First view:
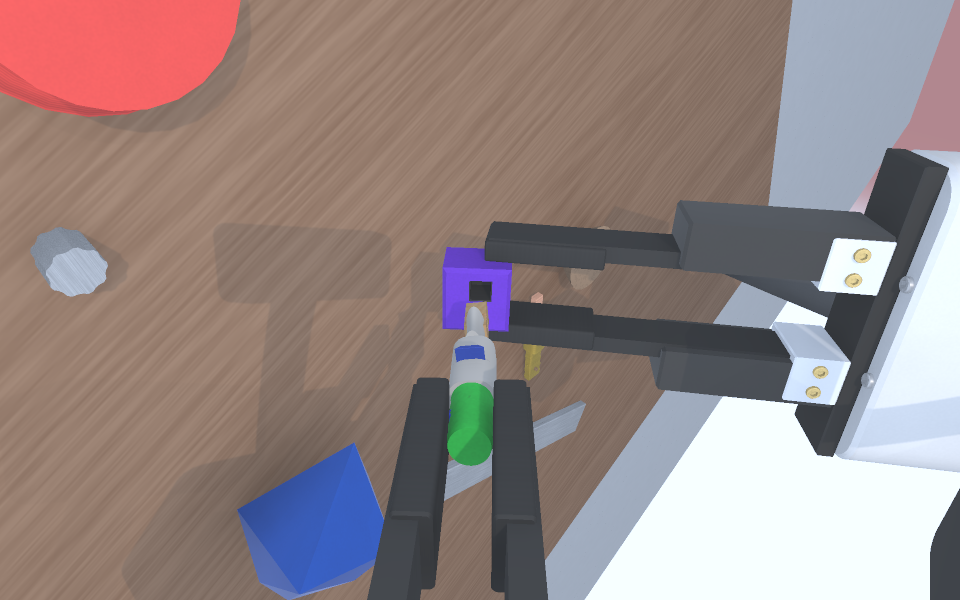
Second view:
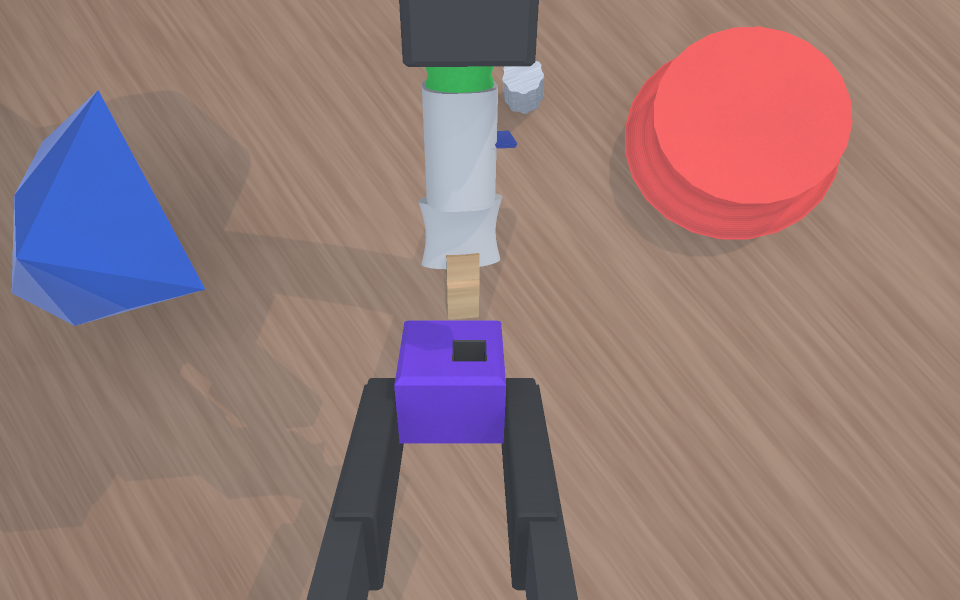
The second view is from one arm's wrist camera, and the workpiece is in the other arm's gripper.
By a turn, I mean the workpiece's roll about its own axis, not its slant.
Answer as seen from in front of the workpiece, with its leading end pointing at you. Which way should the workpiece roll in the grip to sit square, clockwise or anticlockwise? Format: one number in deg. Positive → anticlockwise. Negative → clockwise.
6.9

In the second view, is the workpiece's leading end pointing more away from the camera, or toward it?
Away

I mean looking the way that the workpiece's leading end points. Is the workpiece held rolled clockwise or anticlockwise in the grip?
Anticlockwise

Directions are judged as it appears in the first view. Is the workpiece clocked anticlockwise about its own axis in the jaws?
Yes
